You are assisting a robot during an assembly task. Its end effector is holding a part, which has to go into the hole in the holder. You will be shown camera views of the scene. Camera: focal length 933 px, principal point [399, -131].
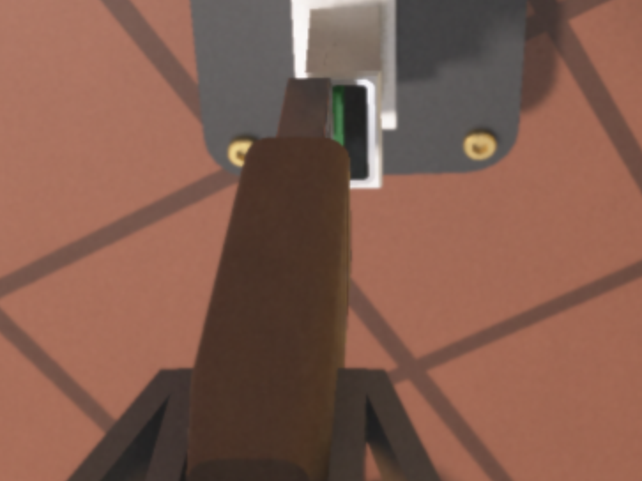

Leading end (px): [311, 126]
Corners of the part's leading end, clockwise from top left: [287, 76], [332, 76], [334, 173], [292, 173]
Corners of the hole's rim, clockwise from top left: [318, 85], [368, 84], [369, 179], [322, 181]
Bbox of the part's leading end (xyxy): [287, 76, 334, 173]
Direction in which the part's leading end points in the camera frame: [0.00, -0.35, 0.94]
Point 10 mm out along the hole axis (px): [343, 200]
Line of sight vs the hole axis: 38.8°
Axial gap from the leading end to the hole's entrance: 2.6 mm
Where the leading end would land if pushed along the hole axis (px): [312, 110]
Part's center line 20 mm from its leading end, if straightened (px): [301, 280]
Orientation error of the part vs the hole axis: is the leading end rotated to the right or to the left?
Right
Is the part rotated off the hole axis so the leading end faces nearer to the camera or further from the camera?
Further
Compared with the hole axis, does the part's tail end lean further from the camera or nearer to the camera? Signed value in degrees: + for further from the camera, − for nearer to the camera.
-2.5
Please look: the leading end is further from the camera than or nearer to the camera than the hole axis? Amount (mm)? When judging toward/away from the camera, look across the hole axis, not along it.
3.0 mm nearer
